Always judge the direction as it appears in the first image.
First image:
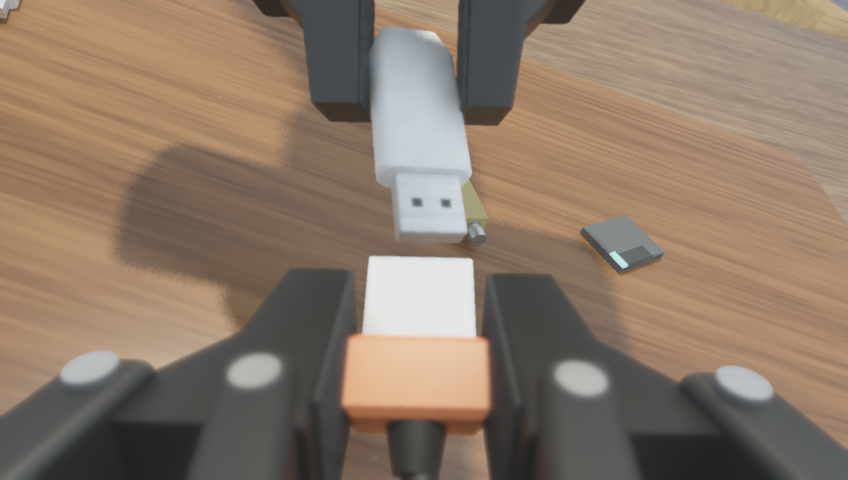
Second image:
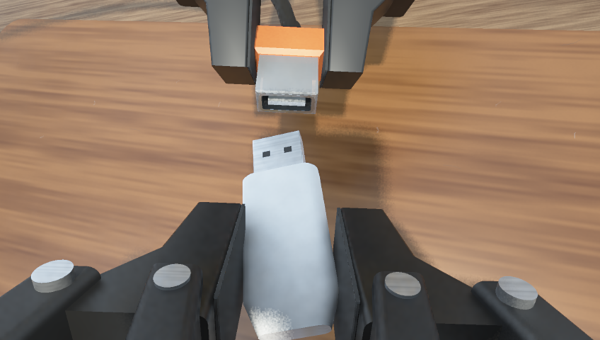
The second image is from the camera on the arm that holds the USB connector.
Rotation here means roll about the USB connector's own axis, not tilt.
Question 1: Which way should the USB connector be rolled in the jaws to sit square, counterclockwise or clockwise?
Counterclockwise
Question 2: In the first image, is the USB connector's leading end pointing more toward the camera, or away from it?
Toward
